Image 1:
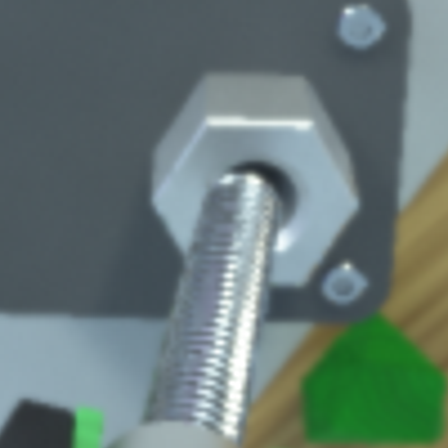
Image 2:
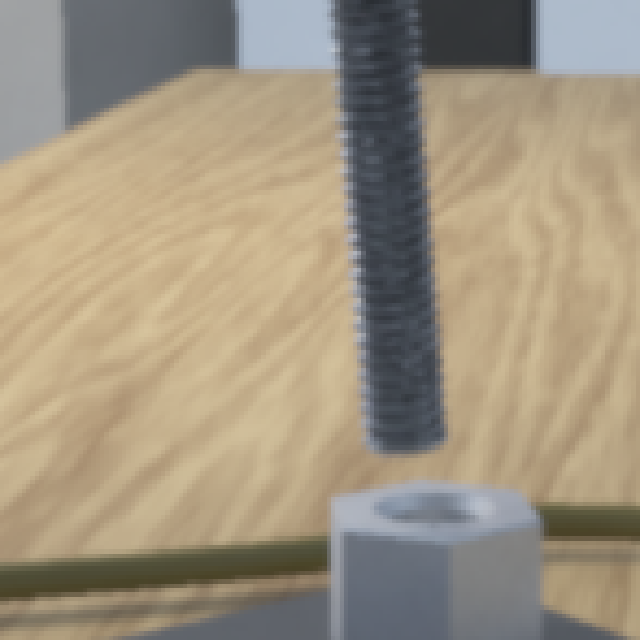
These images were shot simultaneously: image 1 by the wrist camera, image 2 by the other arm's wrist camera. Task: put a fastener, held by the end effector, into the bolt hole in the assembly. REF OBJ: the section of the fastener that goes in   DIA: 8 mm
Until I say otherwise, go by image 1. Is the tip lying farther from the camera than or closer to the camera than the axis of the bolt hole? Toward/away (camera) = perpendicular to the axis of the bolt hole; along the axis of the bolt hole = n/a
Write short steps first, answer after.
Image 1: tip at (241, 209), bolt hole at (255, 205)
Image 2: tip at (406, 443), bolt hole at (434, 507)
Let g be the gap along the axis, d the offset away from image 1's camera, and s the offset to the right in image 1
s ≈ -1.4 mm
In image 1 it looks 0.3 mm out along the axis: 0.41 g + 0.91 d + 0.01 s = 0.3
In image 2 it looks 5.8 mm out along the axis: 0.96 g - 0.2 d + 0.18 s = 5.8
Solving: g = 5.8 mm, d = -2.3 mm
So: Closer
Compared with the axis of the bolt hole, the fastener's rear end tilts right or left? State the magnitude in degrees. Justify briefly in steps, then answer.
Tip at (241, 209)
30 mm back along its center line: (204, 373)
If it were straight, that would be at (247, 365)
The difference has a component of 42.6 px left
At about 12.53 px/mm, that's 42.6 / 12.53 = 3.4 mm
Its rear end leans asin(3.4 / 30) = 7° that way, so its tip points right
So: Left, 7 deg
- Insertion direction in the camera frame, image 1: [0.04, -0.37, 0.93]
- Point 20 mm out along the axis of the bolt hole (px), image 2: (434, 290)
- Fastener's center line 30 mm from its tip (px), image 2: (380, 119)
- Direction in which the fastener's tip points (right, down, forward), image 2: [0.07, 0.95, 0.29]
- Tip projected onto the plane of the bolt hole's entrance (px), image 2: (406, 505)
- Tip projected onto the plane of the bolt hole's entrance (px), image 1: (240, 185)
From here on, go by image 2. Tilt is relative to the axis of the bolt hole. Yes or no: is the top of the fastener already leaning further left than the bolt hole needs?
yes
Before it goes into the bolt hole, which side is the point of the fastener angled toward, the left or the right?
It's angled toward the right.
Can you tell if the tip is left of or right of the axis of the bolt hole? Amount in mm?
Left, 2.5 mm
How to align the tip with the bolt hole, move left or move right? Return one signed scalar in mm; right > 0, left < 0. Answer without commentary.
2.5
